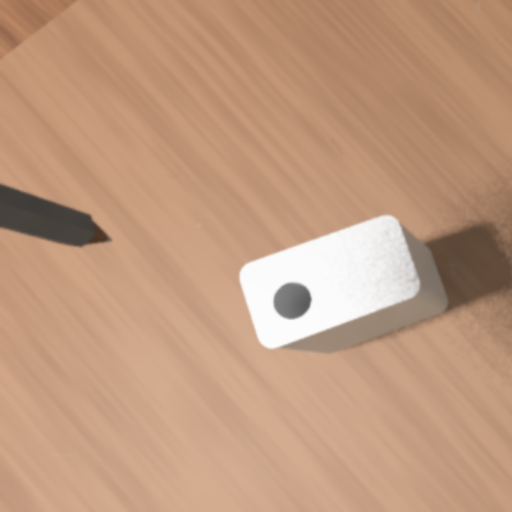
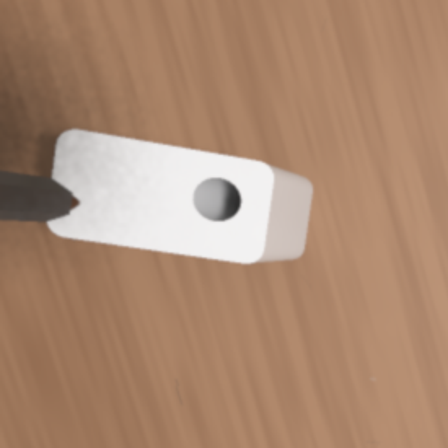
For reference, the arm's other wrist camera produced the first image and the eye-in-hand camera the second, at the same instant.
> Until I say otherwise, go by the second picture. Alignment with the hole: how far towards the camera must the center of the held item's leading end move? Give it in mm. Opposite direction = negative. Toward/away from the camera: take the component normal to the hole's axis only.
-3.2
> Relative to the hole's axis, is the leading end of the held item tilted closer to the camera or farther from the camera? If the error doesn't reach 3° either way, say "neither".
neither
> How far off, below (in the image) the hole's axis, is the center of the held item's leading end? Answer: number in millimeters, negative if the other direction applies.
4.9
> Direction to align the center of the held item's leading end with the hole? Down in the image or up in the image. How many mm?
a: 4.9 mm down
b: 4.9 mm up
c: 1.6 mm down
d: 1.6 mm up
b
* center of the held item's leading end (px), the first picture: (110, 239)
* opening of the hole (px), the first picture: (292, 300)
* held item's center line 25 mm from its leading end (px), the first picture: (21, 212)
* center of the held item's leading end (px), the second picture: (78, 202)
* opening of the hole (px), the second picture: (217, 199)
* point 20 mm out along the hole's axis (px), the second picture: (192, 195)
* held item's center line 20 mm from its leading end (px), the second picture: (18, 197)
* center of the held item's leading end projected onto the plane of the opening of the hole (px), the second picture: (227, 217)
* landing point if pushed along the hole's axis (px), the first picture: (278, 291)
